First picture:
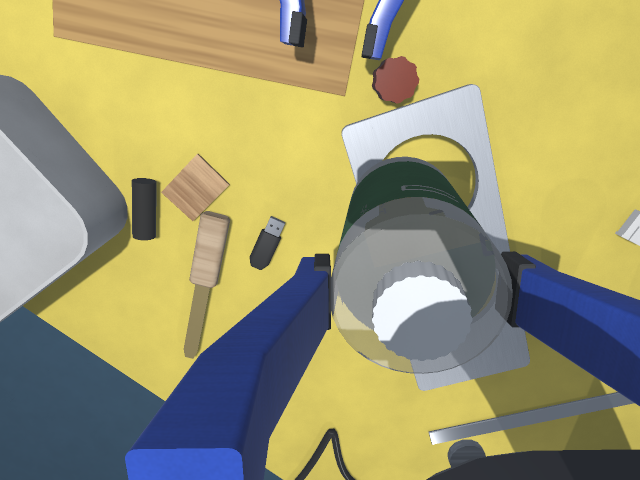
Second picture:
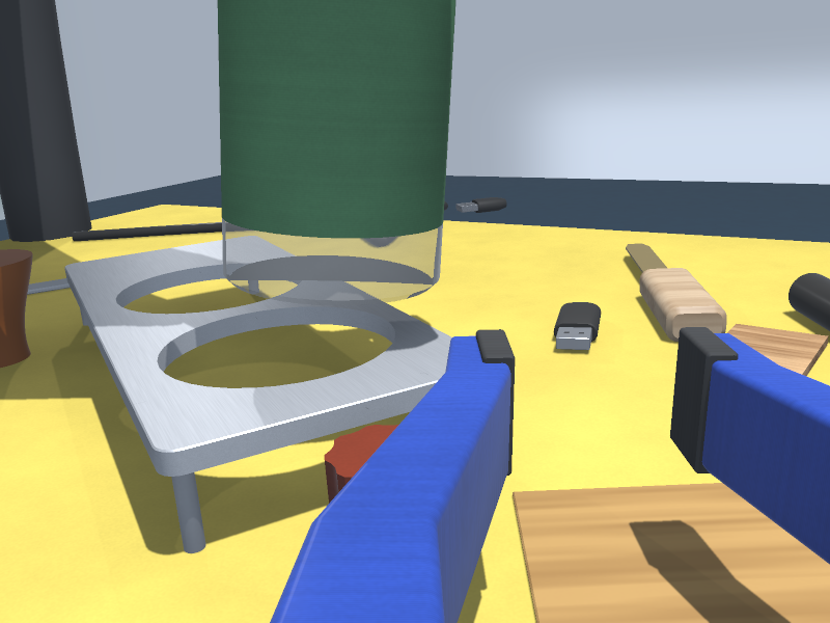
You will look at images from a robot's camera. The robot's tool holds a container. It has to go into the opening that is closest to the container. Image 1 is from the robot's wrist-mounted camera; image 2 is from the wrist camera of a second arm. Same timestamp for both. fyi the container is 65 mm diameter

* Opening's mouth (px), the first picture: x=425, y=187
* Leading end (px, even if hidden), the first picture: x=401, y=207
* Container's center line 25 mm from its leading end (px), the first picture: x=403, y=219
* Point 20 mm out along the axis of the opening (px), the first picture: x=432, y=195
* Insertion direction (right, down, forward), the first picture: [0.02, -0.35, 0.94]
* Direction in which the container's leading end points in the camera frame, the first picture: [0.13, -0.35, 0.93]
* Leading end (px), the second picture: x=332, y=277
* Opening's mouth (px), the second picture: x=278, y=341
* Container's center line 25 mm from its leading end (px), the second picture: x=334, y=195
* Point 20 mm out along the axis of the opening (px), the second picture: x=270, y=276
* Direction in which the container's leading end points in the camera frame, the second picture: [-0.05, 0.96, 0.28]
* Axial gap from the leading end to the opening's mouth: 0.0154 m
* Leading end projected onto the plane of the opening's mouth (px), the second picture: x=337, y=325
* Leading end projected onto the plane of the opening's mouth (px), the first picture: x=397, y=200

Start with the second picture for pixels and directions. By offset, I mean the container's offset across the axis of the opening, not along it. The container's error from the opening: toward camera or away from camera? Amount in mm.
Away from camera, 9.4 mm.

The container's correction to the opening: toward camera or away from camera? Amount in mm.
Toward camera, 9.4 mm.

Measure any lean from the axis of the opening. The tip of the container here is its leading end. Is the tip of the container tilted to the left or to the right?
The tip is tilted to the left.

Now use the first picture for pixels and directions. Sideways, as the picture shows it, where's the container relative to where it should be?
Too far left

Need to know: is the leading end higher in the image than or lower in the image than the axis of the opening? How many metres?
0.0092 m lower

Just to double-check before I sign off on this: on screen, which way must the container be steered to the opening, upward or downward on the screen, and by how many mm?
Upward, 9.2 mm
